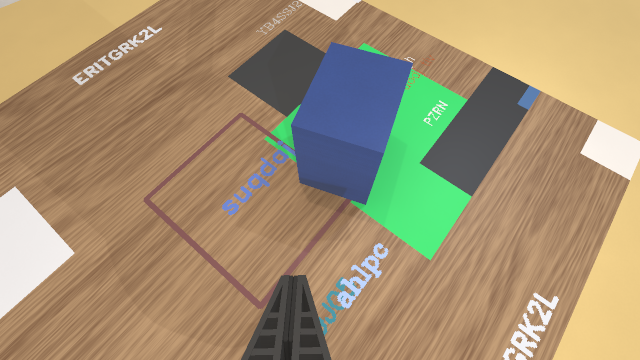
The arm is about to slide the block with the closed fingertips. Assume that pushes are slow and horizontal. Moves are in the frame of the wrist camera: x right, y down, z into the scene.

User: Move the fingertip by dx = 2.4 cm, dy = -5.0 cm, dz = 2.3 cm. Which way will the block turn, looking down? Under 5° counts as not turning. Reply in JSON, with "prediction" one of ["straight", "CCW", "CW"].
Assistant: {"prediction": "CCW"}

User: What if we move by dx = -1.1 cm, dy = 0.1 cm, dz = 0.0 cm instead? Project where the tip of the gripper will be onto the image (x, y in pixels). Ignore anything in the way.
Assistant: (265, 291)

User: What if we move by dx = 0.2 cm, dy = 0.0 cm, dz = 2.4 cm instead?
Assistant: (304, 271)

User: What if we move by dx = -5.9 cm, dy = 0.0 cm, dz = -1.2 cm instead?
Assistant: (118, 302)
